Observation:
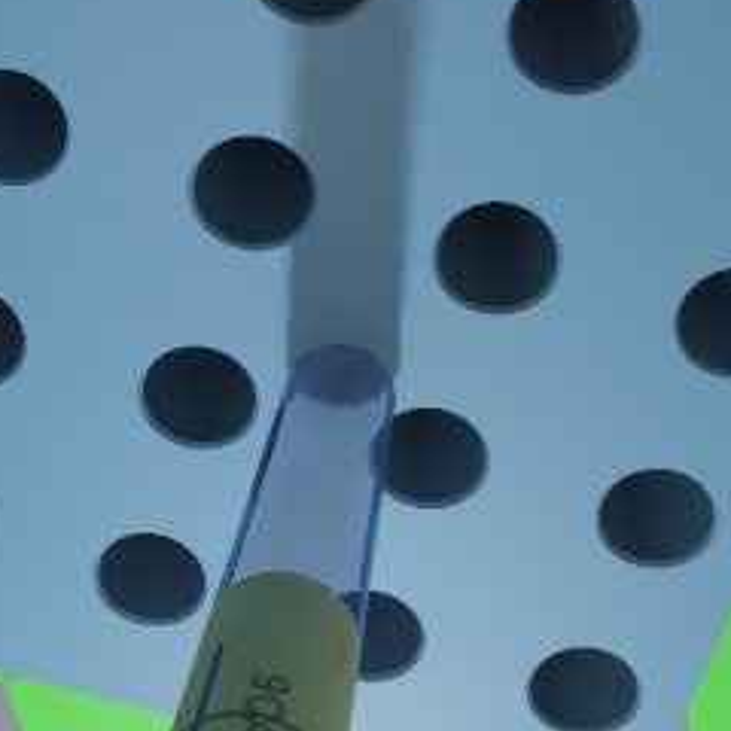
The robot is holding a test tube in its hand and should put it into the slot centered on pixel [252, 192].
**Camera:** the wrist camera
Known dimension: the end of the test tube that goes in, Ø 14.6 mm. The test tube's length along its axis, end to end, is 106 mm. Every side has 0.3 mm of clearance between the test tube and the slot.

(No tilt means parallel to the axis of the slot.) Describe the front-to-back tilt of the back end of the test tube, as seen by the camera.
Leaning toward the camera
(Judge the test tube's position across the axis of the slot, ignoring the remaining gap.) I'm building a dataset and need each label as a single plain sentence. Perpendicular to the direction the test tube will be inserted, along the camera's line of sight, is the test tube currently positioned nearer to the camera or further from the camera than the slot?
It is positioned further from the camera.
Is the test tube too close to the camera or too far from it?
Too far
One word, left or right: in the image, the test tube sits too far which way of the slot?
right
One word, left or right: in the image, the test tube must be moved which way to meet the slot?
left
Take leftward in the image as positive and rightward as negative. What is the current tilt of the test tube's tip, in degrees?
-3°
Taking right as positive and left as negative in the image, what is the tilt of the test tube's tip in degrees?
3°
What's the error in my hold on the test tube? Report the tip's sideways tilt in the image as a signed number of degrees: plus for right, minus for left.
3°
